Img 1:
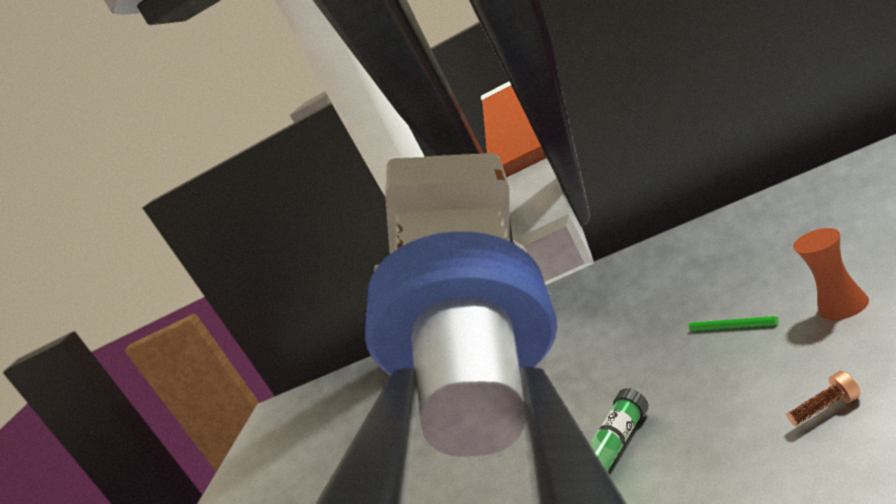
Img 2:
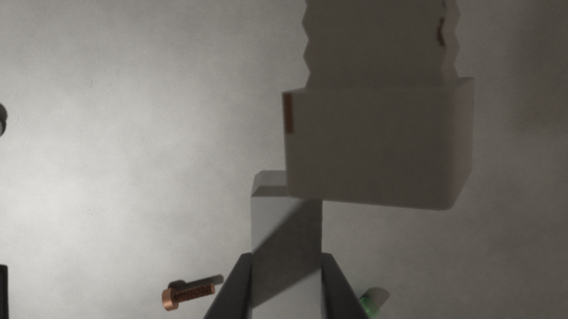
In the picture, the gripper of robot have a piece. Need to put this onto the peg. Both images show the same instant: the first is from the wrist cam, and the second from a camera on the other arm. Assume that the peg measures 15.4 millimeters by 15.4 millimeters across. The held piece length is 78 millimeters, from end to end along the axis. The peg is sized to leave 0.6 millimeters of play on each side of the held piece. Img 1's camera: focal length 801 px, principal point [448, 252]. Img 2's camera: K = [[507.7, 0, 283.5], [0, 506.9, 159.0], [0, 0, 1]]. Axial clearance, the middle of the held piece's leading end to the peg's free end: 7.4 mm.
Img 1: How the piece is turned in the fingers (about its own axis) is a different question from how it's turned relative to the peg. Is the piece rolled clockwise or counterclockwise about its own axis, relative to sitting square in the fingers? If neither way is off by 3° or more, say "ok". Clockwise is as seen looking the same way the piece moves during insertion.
ok
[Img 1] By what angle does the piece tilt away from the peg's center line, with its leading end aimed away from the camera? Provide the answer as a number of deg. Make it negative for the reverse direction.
-2
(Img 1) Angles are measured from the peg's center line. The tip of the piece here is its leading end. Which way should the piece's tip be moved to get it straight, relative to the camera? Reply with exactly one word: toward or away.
away
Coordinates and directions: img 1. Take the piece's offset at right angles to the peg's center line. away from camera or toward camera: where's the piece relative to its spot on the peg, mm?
toward camera, 19 mm
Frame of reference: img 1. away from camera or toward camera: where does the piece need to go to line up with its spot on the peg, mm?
away from camera, 19 mm
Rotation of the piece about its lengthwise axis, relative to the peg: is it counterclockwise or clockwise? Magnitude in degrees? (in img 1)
Clockwise, 26°
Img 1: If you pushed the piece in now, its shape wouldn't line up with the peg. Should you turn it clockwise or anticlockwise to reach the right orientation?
Turn it anticlockwise.
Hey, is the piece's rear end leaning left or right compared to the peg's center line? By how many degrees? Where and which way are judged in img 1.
Right, 4°
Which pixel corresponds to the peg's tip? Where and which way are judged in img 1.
[554, 254]
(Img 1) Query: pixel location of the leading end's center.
[445, 207]
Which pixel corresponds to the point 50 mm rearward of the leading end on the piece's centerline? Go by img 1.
[459, 319]
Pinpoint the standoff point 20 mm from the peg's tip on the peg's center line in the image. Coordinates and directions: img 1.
[563, 292]
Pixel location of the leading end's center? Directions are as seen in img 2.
[384, 182]
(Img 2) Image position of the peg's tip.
[286, 177]
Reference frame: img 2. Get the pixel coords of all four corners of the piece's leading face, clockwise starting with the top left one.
[282, 197], [339, 162], [473, 169], [451, 212]
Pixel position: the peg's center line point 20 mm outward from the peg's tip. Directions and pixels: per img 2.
[286, 89]
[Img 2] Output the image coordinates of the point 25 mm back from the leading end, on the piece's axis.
[382, 33]
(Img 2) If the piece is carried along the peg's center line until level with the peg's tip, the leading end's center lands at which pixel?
[382, 222]
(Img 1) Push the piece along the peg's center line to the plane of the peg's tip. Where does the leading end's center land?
[445, 196]
